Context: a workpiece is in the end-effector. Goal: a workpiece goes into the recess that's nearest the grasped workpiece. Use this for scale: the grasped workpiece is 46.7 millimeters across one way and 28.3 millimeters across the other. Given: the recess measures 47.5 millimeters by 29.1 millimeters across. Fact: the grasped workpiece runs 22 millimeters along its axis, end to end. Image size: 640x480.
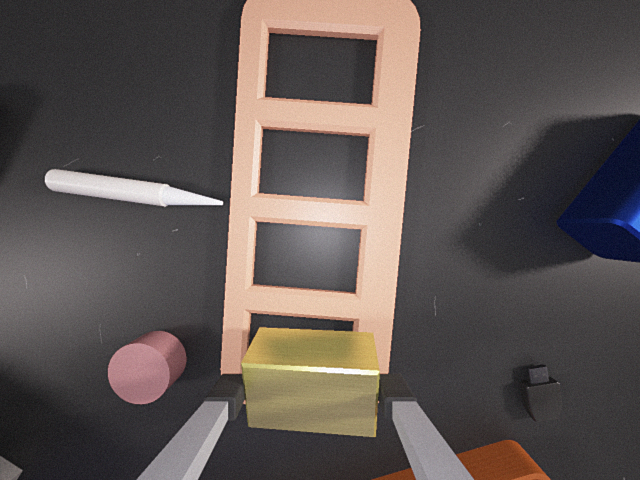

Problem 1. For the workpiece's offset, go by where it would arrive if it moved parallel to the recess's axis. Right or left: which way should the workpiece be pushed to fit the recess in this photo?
It should be pushed to the left.
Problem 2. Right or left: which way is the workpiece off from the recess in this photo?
It's off to the right.
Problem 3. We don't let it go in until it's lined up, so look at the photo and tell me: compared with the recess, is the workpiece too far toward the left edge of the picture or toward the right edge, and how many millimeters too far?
Toward the right edge, 8.0 mm
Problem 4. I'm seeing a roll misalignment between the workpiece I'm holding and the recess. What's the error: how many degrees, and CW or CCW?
4.4° CCW
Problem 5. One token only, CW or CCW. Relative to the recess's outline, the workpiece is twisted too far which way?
CCW
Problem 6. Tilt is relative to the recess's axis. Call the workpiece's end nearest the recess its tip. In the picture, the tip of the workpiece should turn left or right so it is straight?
left
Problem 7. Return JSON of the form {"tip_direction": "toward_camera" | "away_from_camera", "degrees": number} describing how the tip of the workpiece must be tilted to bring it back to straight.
{"tip_direction": "away_from_camera", "degrees": 13.3}
